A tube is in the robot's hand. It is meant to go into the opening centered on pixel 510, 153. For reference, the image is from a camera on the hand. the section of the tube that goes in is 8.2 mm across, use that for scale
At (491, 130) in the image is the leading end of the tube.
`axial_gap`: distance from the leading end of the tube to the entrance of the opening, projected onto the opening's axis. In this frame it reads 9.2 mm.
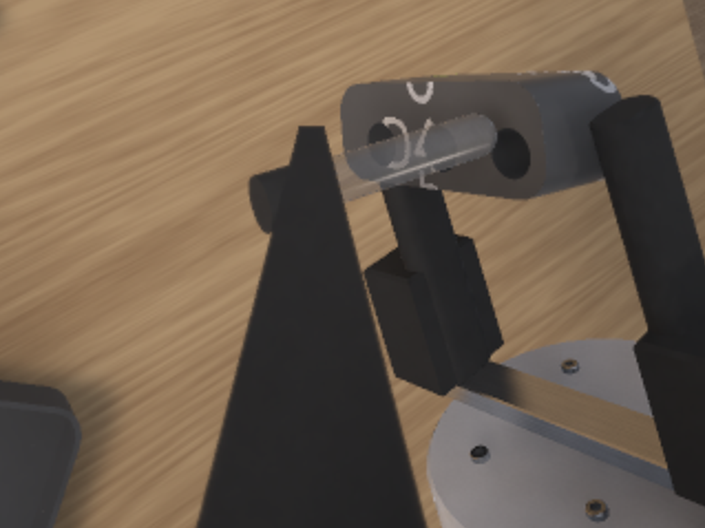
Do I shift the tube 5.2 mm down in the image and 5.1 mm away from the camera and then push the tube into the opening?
Not yet. Swing the tube's back end 6 degrees up in the image and 12 degrees towards the camera, pivoting on its tip. Then make that move, and push it straight in.
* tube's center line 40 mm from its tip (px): (309, 188)
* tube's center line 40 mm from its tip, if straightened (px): (328, 158)
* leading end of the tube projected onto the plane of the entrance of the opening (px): (522, 124)
